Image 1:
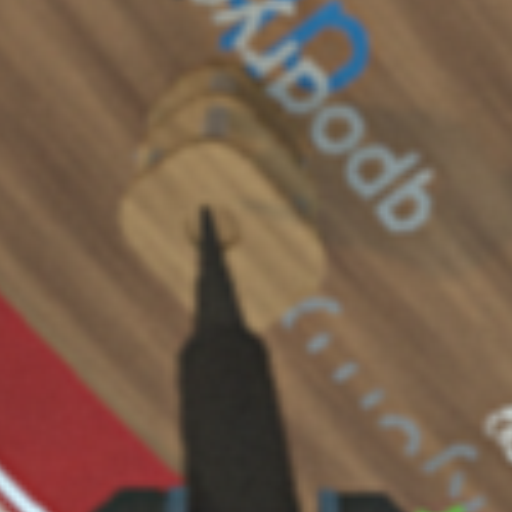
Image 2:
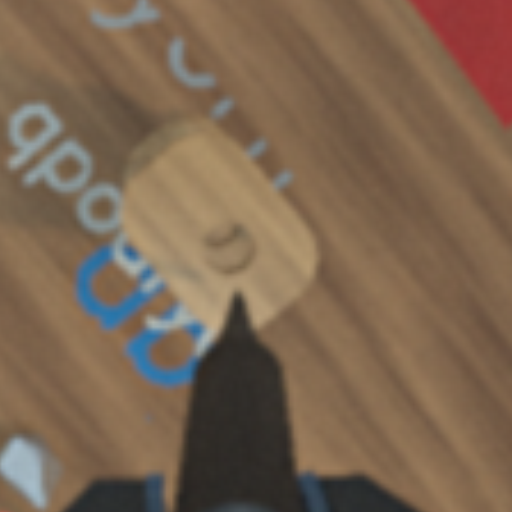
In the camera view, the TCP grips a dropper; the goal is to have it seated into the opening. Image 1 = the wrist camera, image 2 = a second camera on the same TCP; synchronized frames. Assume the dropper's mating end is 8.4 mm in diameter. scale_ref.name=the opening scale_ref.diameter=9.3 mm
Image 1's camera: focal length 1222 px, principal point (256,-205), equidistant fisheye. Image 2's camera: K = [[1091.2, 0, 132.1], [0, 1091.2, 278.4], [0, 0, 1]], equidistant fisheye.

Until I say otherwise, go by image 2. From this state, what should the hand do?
Swing the dropper's tail end 5° to the right, pivoting on its leading end. Shift the dropper 1.1 mm to the left and 6.9 mm toward the top of the picture. Then slide it straight in.

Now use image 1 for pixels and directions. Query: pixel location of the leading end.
(205,208)

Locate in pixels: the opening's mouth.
(213,230)

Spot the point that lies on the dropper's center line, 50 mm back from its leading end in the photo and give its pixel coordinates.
(223,357)

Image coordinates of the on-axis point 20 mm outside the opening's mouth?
(208,279)

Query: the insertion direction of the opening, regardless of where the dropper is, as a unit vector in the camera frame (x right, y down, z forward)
[0.01, -0.05, 1.00]

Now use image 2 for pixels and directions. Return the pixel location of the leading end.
(237,295)

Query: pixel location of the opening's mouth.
(228,247)

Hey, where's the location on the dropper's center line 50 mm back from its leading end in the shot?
(238,378)

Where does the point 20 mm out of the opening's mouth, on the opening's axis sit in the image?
(239,270)

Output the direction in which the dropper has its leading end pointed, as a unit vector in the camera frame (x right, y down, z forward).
[0.09, -0.20, 0.98]

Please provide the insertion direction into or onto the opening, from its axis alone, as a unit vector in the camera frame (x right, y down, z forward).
[0.00, -0.21, 0.98]

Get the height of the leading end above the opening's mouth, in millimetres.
7.3 mm

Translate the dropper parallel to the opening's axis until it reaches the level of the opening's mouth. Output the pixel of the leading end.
(233,286)

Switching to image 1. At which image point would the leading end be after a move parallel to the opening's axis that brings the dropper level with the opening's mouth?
(208,192)

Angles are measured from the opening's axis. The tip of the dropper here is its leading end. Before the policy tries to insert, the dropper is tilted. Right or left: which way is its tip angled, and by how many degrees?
Left, 5 degrees

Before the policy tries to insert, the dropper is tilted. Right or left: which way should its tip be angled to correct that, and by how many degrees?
Right, 5 degrees

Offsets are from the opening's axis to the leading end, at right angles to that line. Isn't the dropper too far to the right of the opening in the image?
No

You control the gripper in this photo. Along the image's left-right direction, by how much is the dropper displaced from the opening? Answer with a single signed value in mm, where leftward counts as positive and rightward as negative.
+1.8 mm

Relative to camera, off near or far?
Near

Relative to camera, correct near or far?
Far
